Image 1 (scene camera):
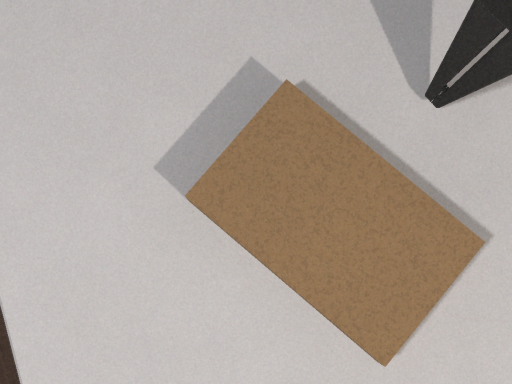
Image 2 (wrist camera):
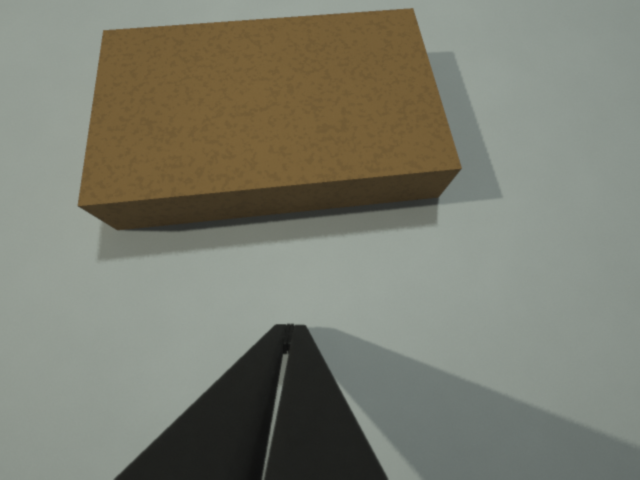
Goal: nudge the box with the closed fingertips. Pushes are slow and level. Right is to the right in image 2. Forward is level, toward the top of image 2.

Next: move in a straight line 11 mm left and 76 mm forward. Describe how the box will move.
It slides along with almost no turn.

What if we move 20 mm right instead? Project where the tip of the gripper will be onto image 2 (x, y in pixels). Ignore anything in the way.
(342, 328)

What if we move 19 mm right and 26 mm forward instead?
(338, 264)

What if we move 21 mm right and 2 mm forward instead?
(343, 323)

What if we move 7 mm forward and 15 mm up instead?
(288, 305)
